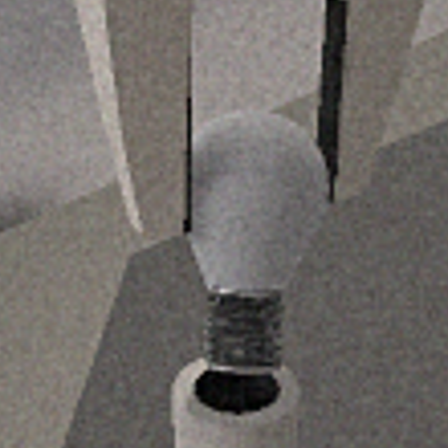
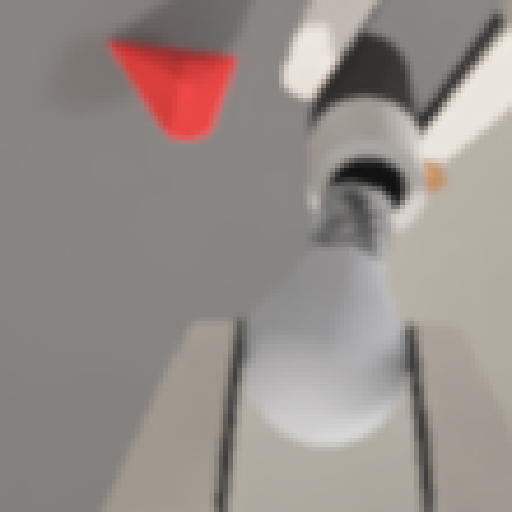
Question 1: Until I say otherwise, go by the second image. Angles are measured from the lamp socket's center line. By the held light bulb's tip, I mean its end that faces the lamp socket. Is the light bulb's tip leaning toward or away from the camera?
It's leaning toward the camera.

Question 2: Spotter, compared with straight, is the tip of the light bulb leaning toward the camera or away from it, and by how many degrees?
Toward the camera, 17°

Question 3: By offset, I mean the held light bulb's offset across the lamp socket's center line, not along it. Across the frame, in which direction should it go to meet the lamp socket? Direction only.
right

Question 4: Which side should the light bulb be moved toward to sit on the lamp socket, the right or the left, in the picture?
right

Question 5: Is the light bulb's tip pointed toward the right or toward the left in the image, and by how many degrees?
Toward the right, 12°

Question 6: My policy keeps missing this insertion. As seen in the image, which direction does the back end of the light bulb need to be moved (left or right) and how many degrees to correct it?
Right, 12 degrees
